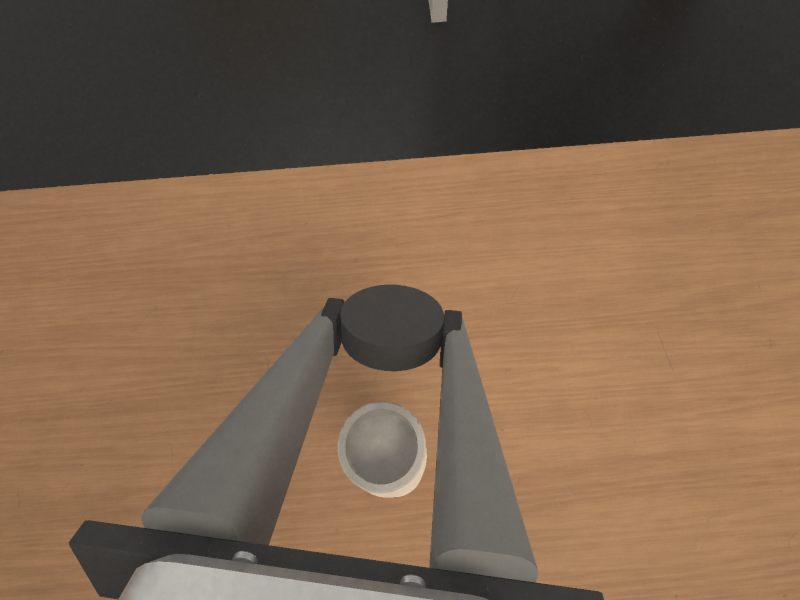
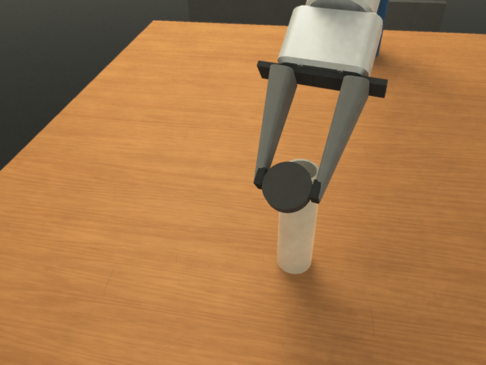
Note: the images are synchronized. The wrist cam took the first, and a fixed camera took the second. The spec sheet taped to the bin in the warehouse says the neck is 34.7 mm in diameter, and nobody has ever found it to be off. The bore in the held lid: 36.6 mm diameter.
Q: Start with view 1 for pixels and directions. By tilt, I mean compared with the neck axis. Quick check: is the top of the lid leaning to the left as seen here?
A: No.
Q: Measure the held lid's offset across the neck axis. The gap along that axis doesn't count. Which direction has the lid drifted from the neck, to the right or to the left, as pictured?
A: It has drifted to the right.
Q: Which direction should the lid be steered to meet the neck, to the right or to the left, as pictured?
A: It should be steered to the left.
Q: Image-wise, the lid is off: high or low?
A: High
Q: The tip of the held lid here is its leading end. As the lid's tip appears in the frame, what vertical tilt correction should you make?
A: Tip tilted up
